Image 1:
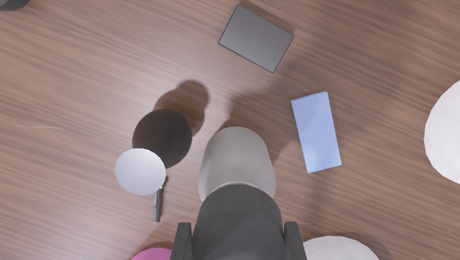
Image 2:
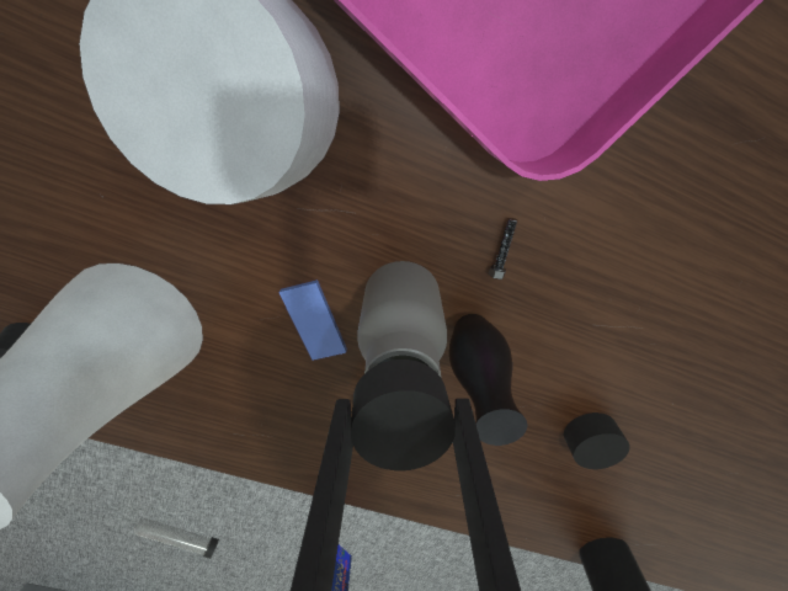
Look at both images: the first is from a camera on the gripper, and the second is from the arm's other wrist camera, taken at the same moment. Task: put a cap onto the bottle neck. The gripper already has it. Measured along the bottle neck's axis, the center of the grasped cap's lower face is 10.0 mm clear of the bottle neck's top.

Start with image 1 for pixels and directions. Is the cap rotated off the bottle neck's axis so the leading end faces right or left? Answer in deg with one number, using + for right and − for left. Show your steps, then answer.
Leading end at (239, 220)
20 mm back along its center line: (237, 247)
If it were straight, that would be at (240, 244)
The difference has a component of 3.2 px left
At about 2.21 px/mm, that's 3.2 / 2.21 = 1.4 mm
Its rear end leans asin(1.4 / 20) = 4° that way, so its leading end points right
Final answer: 4
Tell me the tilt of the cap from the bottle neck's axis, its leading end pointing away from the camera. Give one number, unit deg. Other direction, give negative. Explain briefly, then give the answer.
Leading end at (239, 220)
20 mm back along its center line: (237, 247)
If it were straight, that would be at (240, 244)
The difference has a component of 3.2 px away from the camera
At about 1.9 px/mm, that's 3.2 / 1.9 = 1.7 mm
Its rear end leans asin(1.7 / 20) = 5° that way, so its leading end points toward the camera
Final answer: -5
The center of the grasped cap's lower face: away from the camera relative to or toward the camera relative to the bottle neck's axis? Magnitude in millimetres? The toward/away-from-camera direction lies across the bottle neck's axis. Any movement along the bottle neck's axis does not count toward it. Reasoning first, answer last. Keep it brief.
Image 1: leading end at (239, 220), bottle neck at (237, 212)
Image 2: leading end at (400, 398), bottle neck at (402, 380)
Let g be the gap along the axis, d the offset away from image 1's camera, and s the offset to the right in image 1
s ≈ 1.3 mm
In image 1 it looks 3.8 mm out along the axis: 0.51 g + 0.86 d - 0.01 s = 3.8
In image 2 it looks 7.9 mm out along the axis: 0.67 g - 0.74 d + 0.01 s = 7.9
Solving: g = 10.1 mm, d = -1.5 mm
Final answer: 1.5 mm toward
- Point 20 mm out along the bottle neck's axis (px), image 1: (237, 234)
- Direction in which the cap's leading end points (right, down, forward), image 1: [0.08, -0.36, 0.93]
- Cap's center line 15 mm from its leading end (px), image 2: (402, 421)
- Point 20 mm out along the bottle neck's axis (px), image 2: (402, 412)
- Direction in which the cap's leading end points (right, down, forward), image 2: [-0.05, -0.41, 0.91]
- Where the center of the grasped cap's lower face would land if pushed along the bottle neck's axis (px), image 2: (400, 382)
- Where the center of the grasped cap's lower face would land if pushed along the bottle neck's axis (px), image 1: (239, 210)
